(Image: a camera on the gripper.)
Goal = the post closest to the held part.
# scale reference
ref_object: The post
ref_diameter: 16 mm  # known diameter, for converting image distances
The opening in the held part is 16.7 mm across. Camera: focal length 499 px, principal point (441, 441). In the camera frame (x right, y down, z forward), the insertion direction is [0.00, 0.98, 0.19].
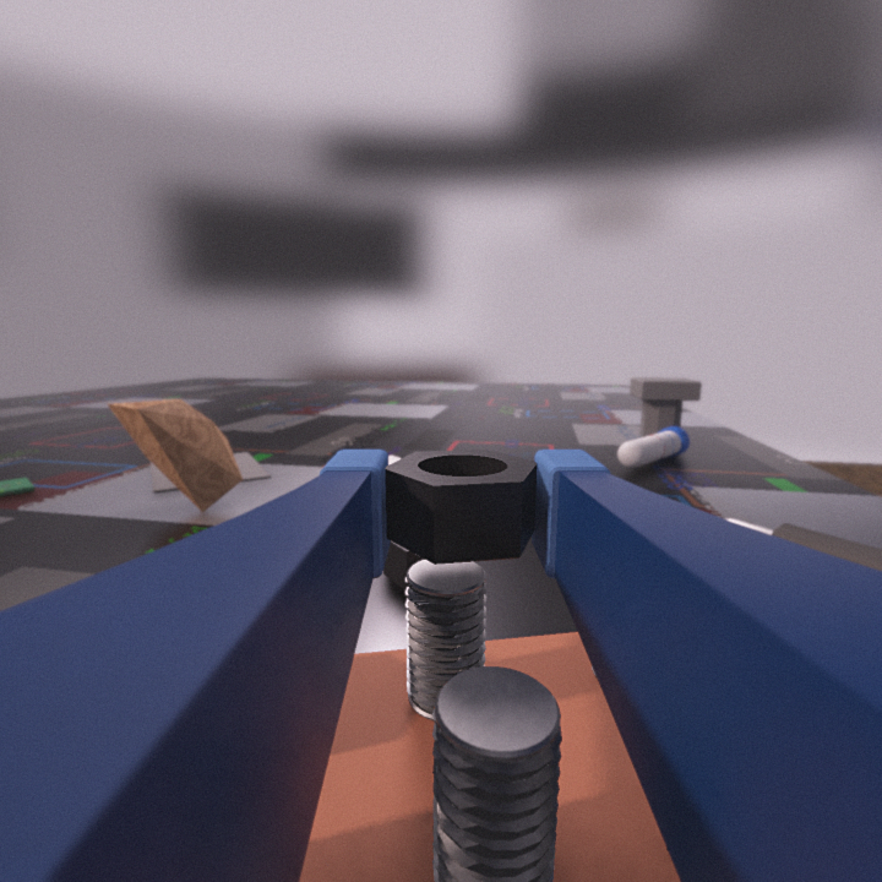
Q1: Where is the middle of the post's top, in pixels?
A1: (446, 572)
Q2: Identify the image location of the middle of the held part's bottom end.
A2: (461, 533)
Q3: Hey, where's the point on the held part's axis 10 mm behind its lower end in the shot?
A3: (462, 483)
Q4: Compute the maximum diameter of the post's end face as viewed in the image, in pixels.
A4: 75
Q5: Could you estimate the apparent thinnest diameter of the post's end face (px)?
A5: 34
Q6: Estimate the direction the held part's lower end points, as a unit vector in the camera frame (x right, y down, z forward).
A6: [0.00, 0.98, 0.19]
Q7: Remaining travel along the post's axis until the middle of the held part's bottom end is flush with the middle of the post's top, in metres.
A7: 0.008 m
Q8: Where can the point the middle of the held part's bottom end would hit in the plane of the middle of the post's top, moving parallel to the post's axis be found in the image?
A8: (461, 570)
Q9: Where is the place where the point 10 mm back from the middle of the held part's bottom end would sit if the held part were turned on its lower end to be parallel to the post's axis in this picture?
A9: (462, 483)
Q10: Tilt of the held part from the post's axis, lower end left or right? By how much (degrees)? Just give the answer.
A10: 0°
